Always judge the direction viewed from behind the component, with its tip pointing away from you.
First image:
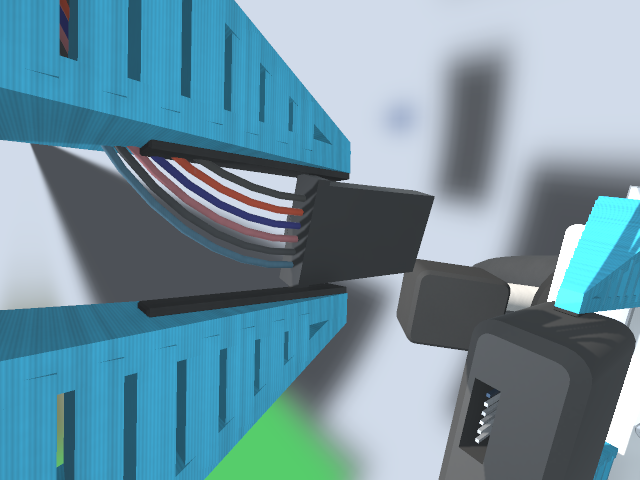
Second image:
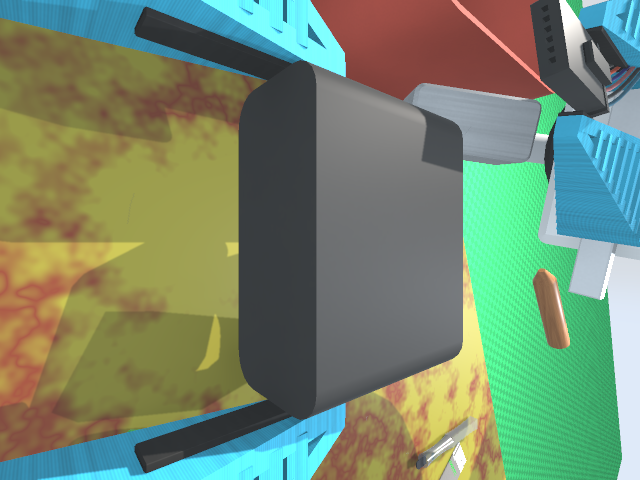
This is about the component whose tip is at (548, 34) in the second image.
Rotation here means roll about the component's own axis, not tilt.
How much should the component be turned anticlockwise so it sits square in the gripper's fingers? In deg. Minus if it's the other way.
18

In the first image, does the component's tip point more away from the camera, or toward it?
away

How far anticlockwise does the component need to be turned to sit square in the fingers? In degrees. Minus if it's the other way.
18
